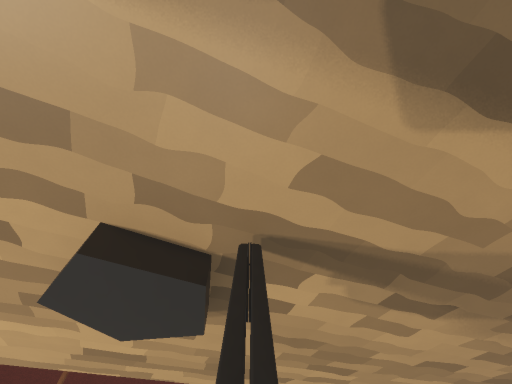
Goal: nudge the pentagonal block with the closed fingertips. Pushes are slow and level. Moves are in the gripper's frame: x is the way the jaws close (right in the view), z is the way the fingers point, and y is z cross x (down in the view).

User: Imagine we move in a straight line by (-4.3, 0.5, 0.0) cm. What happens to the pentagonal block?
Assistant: It slides, and turns counterclockwise by about 10° (seen from above).
